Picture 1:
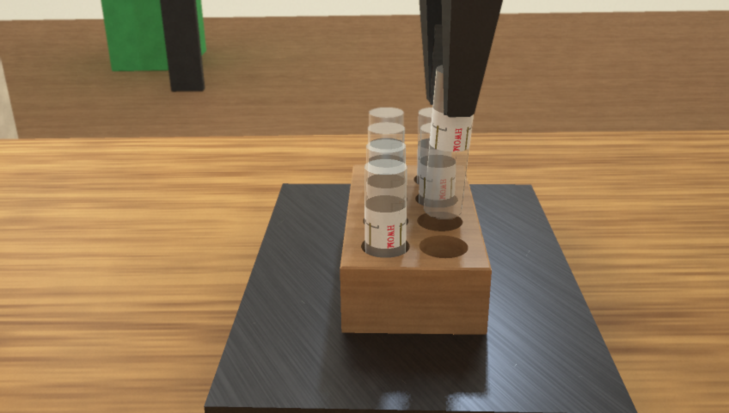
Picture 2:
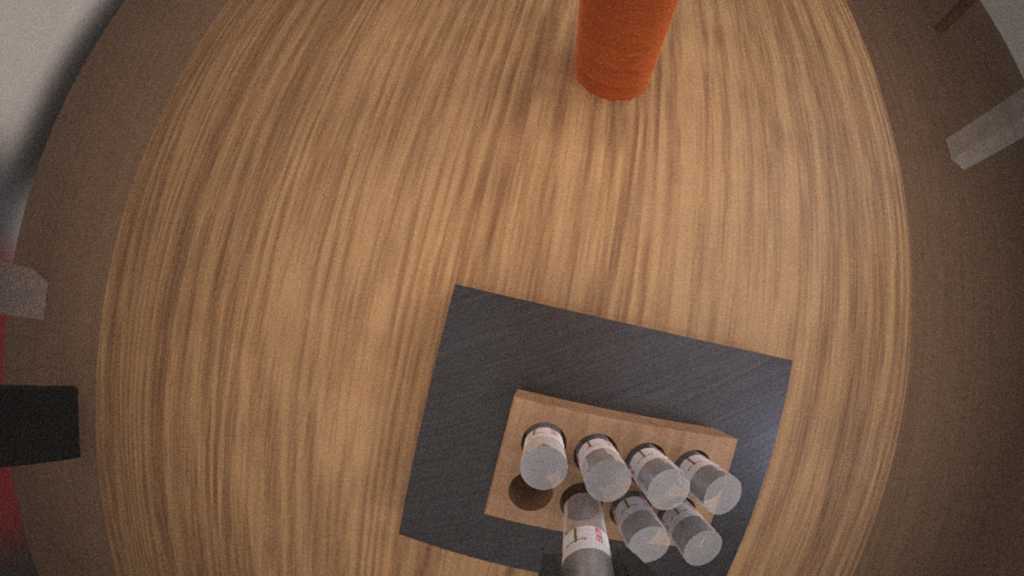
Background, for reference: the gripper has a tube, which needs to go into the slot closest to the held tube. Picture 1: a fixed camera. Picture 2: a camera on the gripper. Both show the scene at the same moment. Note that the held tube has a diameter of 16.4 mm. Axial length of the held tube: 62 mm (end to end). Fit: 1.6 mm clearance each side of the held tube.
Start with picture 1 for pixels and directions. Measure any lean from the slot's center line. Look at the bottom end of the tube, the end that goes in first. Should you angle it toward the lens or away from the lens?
toward

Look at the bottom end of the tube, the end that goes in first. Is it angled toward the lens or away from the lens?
away

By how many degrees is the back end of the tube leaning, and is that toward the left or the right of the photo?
3°, toward the right.

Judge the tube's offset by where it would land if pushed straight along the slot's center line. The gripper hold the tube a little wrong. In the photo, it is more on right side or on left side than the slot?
Right side

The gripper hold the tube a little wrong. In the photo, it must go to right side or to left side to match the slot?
Left side
